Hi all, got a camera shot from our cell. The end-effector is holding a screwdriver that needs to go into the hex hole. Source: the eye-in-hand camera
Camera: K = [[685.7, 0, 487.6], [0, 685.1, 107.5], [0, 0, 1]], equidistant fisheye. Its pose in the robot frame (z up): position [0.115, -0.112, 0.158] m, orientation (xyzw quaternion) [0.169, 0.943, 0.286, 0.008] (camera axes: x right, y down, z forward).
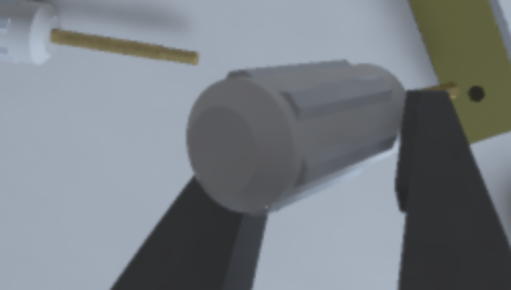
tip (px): [452, 90]
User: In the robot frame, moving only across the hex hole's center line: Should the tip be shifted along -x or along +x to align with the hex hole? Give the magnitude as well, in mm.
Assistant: -x, 4 mm
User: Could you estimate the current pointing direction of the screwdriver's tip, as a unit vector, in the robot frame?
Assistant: [-0.18, 0.52, -0.84]
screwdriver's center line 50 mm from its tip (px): [352, 115]
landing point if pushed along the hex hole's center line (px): [454, 83]
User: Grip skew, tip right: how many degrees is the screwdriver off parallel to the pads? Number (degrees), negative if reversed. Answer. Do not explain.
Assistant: +14
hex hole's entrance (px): [476, 93]
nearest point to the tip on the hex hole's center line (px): [475, 101]
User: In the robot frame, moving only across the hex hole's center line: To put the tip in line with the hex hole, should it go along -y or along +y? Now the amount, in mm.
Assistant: +y, 4 mm
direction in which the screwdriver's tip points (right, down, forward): [0.27, -0.11, 0.96]
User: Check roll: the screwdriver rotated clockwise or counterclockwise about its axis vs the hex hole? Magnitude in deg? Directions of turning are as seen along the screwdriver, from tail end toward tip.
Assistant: Can't tell exactly from this view: somewhere between 42° clockwise and 12° clockwise. A closer look or another angle would help.
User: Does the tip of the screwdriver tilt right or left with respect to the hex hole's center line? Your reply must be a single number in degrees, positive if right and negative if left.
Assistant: +14
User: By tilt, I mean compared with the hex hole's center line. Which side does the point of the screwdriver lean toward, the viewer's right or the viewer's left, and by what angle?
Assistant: The viewer's right, 14°
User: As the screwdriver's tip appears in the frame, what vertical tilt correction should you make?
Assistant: Tip tilted up
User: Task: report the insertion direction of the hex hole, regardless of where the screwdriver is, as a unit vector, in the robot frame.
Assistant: [0.00, 0.31, -0.95]
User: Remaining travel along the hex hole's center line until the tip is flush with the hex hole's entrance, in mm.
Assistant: Hard to tell when looking along the axis: probably 2 to 19 mm. A side view would help.
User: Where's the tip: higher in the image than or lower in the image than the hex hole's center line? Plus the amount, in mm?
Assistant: higher, 3 mm
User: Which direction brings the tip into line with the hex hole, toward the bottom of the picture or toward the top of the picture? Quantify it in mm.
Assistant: down, 3 mm
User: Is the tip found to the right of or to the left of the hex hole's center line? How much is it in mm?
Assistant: left, 5 mm
